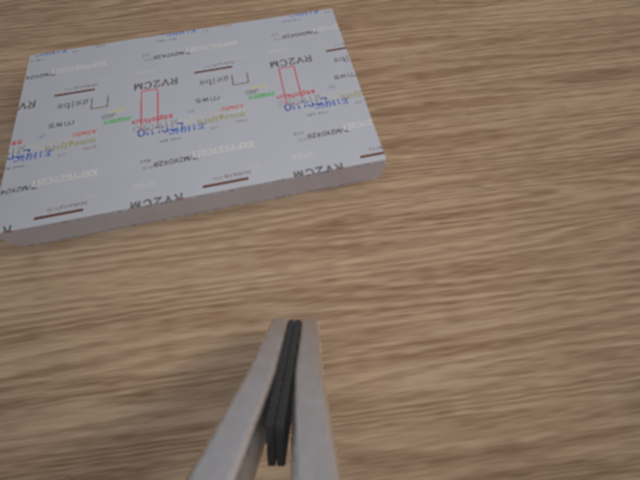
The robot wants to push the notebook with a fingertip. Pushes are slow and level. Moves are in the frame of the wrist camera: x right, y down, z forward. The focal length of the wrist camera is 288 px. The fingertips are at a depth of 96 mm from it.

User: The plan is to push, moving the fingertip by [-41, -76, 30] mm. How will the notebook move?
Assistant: It slides along with almost no turn.

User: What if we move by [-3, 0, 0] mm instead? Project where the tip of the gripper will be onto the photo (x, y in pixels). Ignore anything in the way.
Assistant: [285, 334]
